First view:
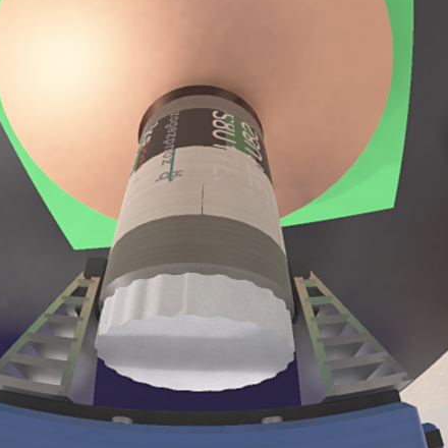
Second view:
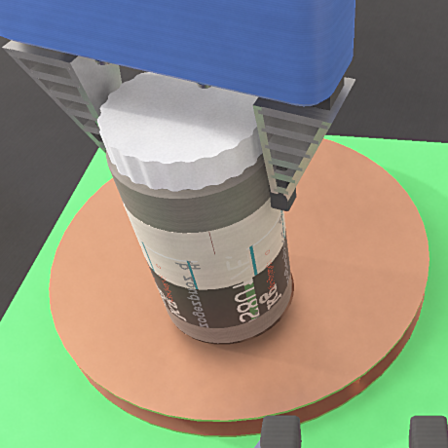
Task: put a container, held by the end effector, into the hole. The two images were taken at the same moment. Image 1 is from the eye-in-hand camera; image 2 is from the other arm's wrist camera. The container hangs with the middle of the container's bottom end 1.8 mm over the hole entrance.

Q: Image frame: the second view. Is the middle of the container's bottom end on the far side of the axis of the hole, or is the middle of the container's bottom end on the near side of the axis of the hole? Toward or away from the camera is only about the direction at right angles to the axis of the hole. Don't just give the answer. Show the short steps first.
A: The second view: leading end at (229, 291), hole at (230, 289)
The first view: leading end at (202, 148), hole at (200, 142)
Let g be the gap along the axis, d the offset away from the second view's camera, and s the offset to the right in the second view
s ≈ -0.6 mm
In the second view it looks -0.7 mm out along the axis: 0.61 g + 0.79 d = -0.7
In the first view it looks 2.9 mm out along the axis: 0.56 g - 0.66 d - 0.5 s = 2.9
Solving: g = 1.9 mm, d = -2.3 mm
So: near side
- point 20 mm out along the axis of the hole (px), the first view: (199, 167)
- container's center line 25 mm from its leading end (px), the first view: (201, 181)
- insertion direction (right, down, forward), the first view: [0.03, -0.60, 0.80]
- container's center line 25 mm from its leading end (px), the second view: (221, 258)
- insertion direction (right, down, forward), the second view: [-0.01, 0.64, 0.77]
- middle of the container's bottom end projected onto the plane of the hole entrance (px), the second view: (230, 293)
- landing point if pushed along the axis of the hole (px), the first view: (202, 146)
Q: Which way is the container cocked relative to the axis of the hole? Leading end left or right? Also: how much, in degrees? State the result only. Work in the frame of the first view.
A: 0°
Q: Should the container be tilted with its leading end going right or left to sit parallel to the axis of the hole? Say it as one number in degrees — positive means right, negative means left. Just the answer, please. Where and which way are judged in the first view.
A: 0
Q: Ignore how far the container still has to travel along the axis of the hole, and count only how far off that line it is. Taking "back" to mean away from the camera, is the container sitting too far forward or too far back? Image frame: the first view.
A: too far back
